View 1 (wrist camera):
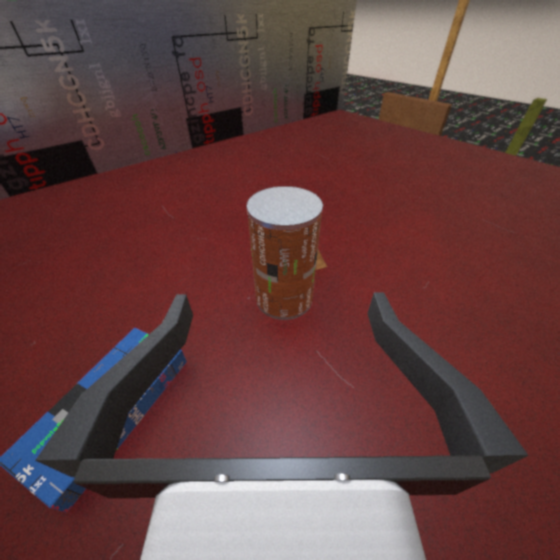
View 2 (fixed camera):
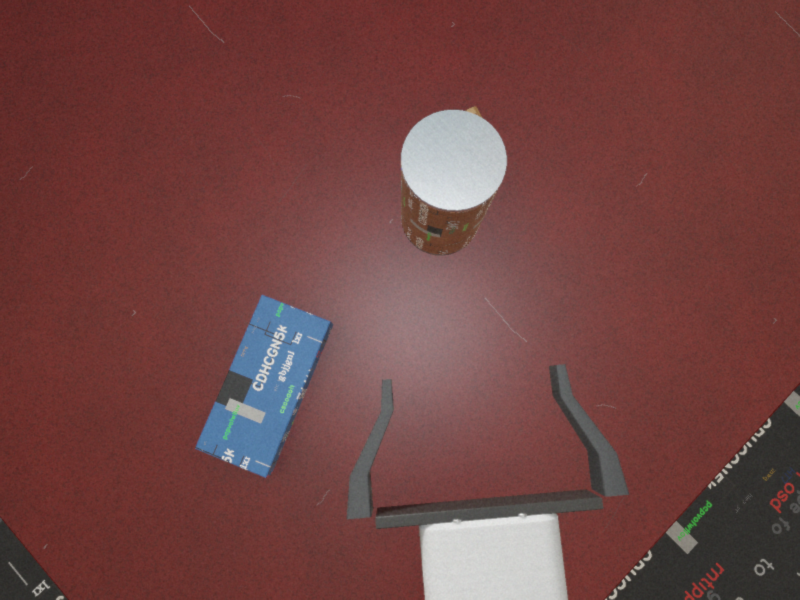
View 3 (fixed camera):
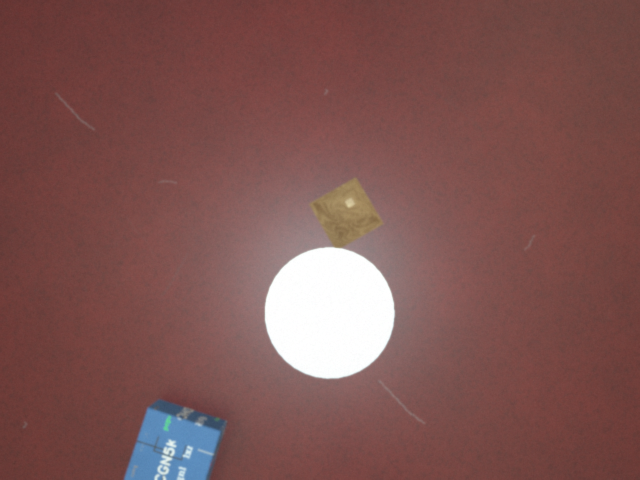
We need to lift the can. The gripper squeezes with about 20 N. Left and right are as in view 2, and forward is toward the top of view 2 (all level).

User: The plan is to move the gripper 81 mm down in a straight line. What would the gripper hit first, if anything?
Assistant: Nothing
